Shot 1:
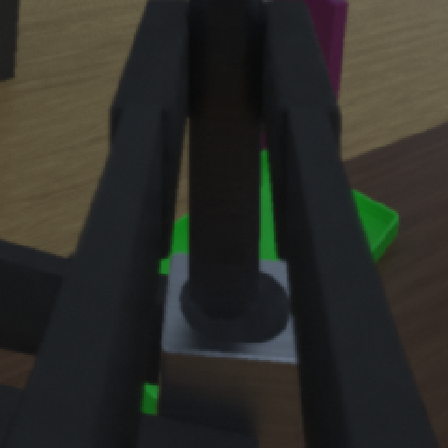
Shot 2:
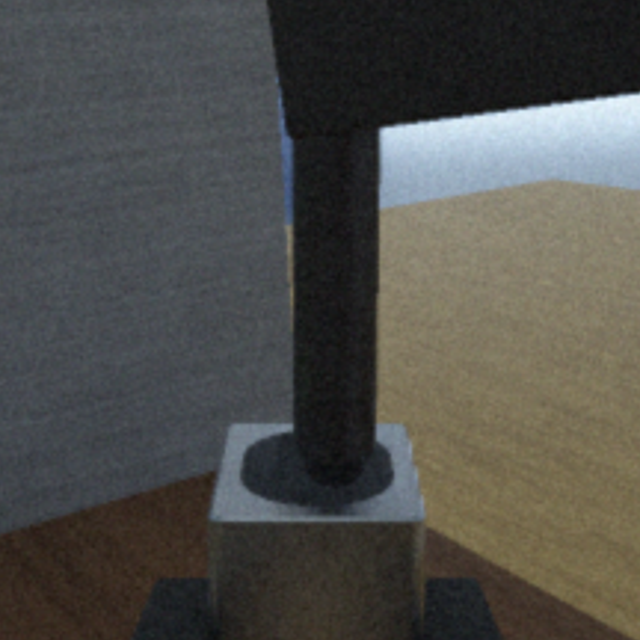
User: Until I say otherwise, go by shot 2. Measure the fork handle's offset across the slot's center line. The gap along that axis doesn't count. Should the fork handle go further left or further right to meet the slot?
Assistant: left

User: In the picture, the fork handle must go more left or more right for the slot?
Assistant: More left

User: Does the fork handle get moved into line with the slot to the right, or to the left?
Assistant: left

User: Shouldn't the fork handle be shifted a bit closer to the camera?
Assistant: No

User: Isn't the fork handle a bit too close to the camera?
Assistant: Yes

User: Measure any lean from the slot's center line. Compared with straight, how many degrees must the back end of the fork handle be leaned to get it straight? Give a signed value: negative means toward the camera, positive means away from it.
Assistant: +5°
